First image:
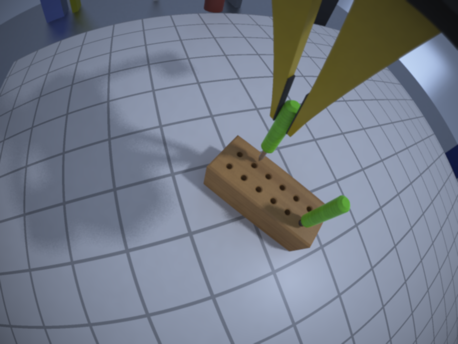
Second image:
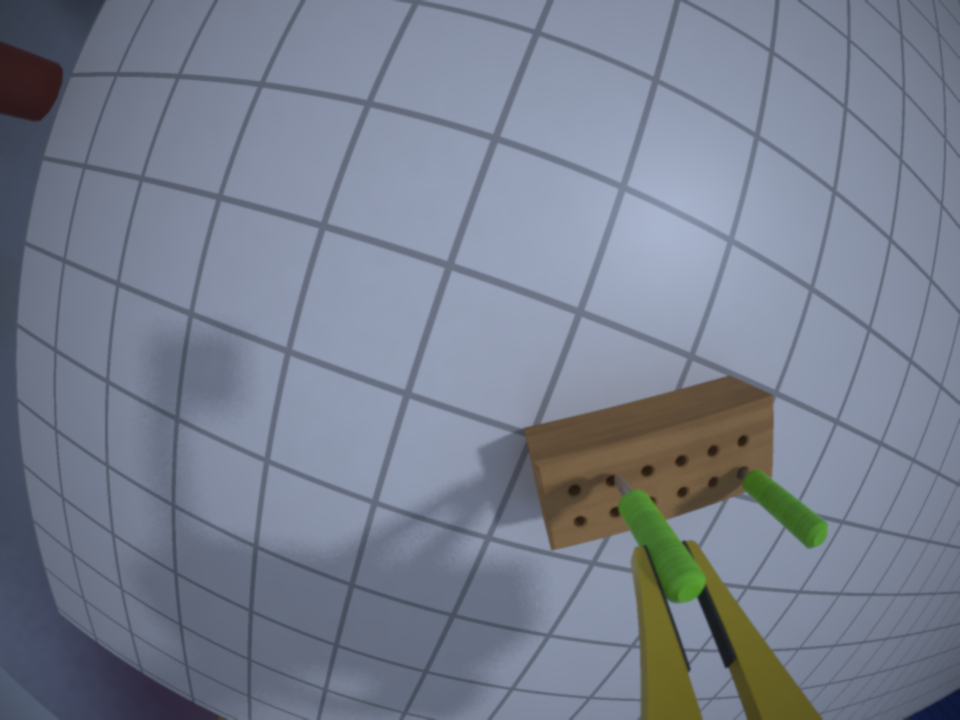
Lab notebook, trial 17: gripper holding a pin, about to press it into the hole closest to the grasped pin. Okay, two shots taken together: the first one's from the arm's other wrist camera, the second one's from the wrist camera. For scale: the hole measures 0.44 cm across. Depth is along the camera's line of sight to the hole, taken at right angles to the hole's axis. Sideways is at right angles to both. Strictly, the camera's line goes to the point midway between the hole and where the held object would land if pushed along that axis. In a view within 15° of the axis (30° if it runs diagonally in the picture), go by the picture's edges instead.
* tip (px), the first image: (258, 161)
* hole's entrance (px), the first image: (254, 164)
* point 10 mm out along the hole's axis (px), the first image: (258, 158)
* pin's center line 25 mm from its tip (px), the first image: (271, 142)
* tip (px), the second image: (615, 475)
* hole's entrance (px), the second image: (612, 481)
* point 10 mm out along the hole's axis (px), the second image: (620, 496)
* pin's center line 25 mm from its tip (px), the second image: (640, 514)
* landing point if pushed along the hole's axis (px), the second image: (613, 472)
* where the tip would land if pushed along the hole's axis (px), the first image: (257, 162)

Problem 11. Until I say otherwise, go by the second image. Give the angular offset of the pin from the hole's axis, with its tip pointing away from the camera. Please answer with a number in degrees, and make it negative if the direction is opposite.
0

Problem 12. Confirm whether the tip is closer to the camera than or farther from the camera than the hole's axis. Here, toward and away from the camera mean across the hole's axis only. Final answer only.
closer

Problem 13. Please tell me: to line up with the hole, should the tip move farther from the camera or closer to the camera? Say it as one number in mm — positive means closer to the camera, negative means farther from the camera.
-3
